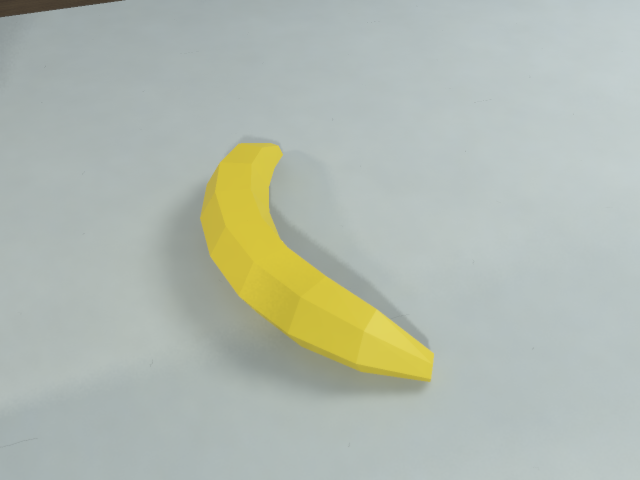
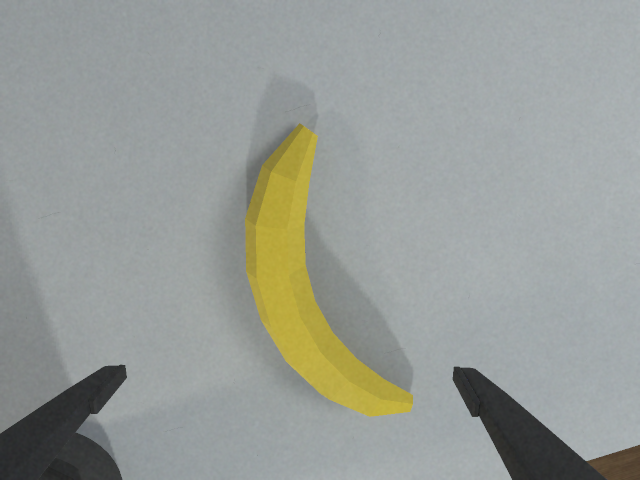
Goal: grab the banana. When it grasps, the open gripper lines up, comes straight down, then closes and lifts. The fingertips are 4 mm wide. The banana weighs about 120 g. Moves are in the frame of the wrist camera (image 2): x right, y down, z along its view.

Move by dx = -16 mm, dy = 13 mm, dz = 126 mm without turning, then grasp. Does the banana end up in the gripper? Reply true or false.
false

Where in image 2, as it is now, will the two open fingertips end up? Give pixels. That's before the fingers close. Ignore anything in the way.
[199, 324] and [355, 325]

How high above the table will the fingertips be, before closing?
17 mm

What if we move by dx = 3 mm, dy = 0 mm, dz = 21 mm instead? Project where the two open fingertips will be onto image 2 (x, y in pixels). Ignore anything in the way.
[164, 350] and [440, 352]

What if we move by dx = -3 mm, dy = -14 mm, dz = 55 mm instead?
[183, 294] and [403, 295]

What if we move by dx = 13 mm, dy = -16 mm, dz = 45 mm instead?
[214, 293] and [449, 293]

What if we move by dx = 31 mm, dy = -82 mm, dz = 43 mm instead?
[257, 126] and [495, 126]

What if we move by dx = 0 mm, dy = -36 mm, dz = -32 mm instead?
[52, 245] and [504, 246]

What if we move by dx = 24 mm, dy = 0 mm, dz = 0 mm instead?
[212, 370] and [538, 372]

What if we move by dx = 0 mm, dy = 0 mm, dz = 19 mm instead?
[154, 352] and [433, 353]
